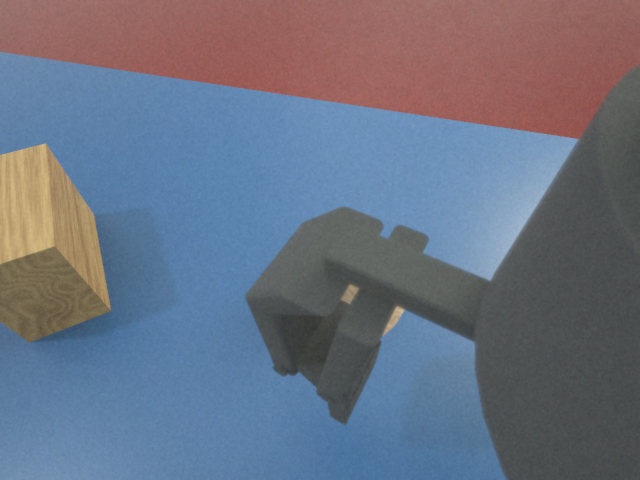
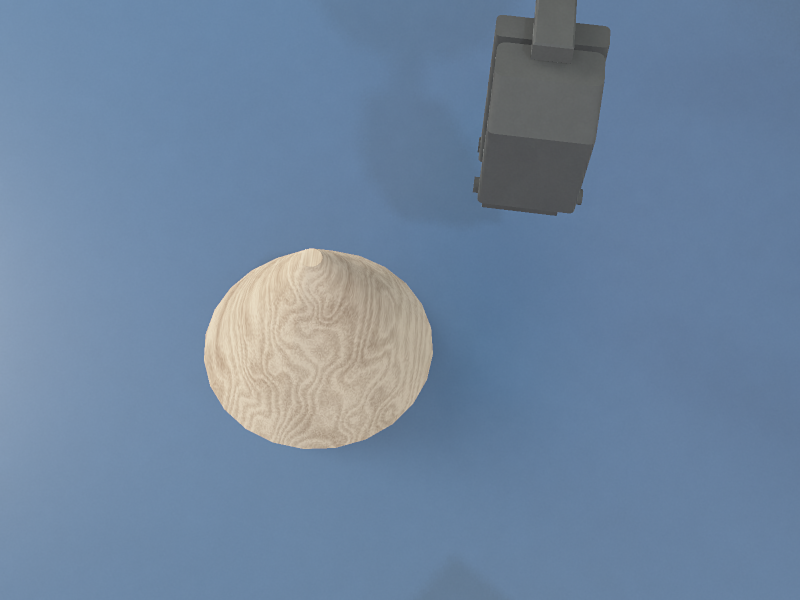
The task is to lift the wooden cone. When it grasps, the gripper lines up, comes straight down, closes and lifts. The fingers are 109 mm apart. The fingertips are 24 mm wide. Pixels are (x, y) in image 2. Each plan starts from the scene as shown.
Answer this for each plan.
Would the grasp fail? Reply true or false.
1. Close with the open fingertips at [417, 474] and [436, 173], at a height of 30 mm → true
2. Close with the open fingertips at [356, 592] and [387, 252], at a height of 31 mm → true
